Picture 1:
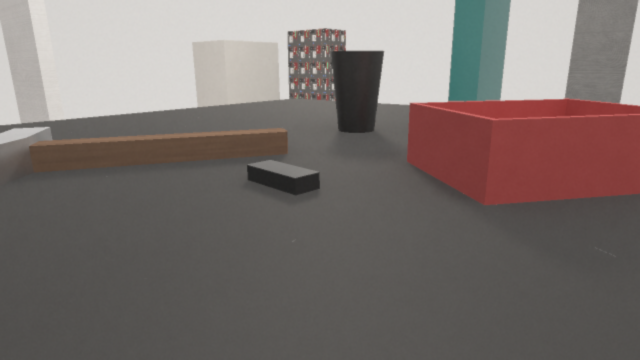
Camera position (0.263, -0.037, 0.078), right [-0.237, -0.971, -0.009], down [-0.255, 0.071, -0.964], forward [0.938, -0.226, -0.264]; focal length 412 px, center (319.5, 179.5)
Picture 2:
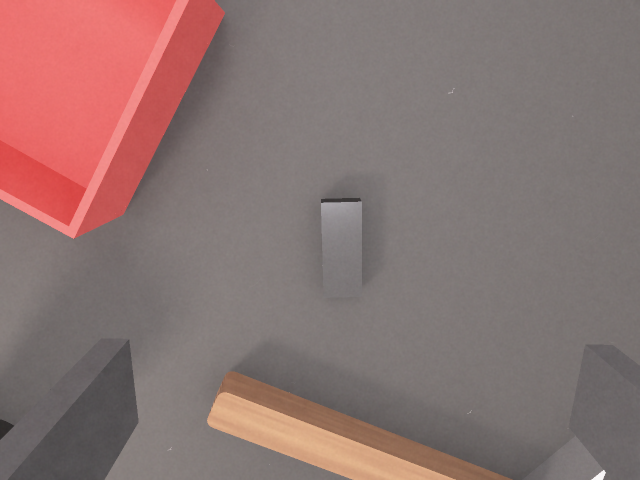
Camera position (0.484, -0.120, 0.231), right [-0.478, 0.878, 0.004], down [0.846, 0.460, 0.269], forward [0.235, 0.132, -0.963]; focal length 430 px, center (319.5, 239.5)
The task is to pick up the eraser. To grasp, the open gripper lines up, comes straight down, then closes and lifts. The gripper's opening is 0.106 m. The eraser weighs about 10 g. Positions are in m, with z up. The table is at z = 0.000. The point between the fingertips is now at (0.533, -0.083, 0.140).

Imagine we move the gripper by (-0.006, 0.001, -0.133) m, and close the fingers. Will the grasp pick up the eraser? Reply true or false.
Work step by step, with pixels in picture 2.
Open fingertips: (243, 226) and (441, 229)
Their height above the table: 0.007 m
Way in: clear.
The fingers overlap it by 0.004 m from their tips.
Width at the pads: 0.021 m
Once gripped, the pads press on it head-on.
Weight: about 10 g
Center of mass: (341, 248), 0.012 m horizontally from the middle of where it's gripped
The pads can hold that.
Answer: true
